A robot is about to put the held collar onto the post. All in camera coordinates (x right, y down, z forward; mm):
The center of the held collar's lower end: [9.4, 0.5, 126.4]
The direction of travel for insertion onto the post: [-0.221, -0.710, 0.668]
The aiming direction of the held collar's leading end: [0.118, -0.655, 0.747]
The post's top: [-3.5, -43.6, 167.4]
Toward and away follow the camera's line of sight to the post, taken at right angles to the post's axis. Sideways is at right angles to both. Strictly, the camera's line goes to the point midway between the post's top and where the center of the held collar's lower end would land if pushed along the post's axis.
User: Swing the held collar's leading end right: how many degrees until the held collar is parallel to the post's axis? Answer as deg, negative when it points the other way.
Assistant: -16.9

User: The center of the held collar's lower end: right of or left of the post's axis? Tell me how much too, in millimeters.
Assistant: 0.8 mm left

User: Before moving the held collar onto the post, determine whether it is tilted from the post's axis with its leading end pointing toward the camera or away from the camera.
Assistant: Away
